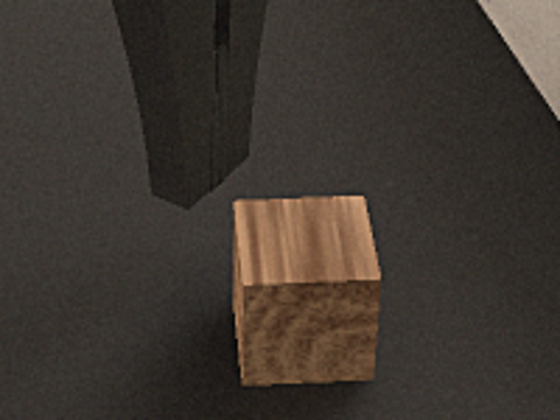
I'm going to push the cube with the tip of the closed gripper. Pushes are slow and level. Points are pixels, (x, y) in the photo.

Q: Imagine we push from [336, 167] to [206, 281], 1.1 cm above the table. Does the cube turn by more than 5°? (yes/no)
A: yes
